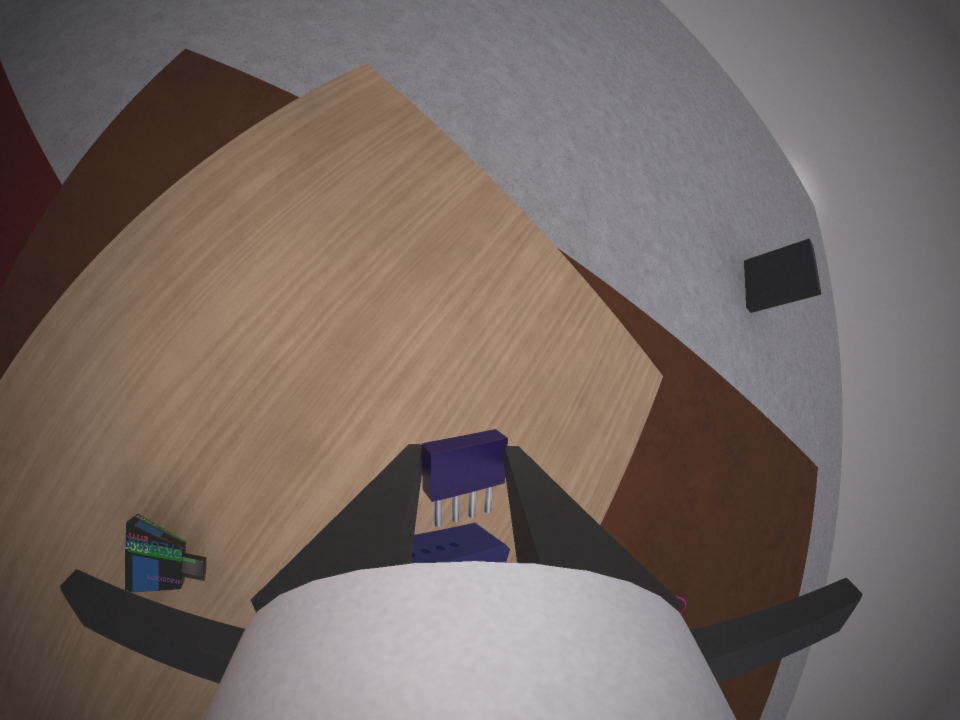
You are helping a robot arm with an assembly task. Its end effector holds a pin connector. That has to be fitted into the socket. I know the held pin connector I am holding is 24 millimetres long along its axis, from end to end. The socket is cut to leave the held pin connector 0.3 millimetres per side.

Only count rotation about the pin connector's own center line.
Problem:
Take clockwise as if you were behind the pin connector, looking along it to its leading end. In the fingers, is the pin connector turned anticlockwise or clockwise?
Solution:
Anticlockwise
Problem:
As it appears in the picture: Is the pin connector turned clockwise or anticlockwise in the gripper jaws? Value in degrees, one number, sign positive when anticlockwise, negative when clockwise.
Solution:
27
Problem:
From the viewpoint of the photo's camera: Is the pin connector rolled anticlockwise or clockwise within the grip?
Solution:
Anticlockwise
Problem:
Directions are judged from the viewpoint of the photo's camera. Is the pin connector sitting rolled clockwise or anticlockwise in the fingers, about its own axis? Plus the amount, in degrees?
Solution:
27° anticlockwise
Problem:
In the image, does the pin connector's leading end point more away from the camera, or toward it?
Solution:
Away
